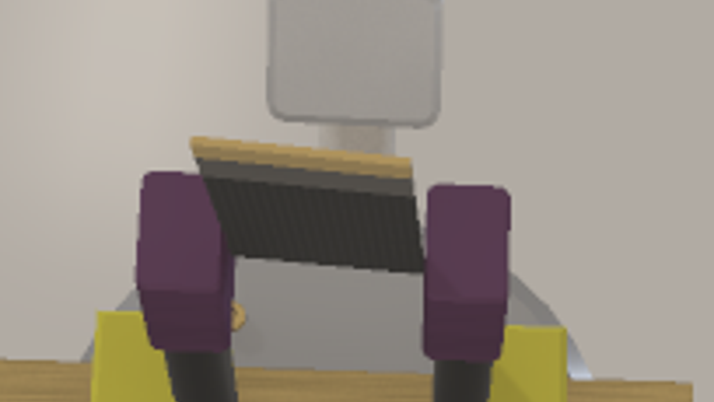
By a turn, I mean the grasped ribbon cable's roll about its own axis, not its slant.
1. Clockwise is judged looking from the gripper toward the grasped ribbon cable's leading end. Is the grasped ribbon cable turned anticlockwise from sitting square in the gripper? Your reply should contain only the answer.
Yes
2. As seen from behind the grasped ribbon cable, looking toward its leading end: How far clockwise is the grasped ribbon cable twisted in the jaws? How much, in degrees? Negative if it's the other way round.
-5
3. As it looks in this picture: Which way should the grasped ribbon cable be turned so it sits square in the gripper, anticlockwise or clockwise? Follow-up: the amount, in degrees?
5° anticlockwise
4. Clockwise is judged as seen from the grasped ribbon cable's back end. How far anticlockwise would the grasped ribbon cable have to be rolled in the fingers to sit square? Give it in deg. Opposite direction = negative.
-5
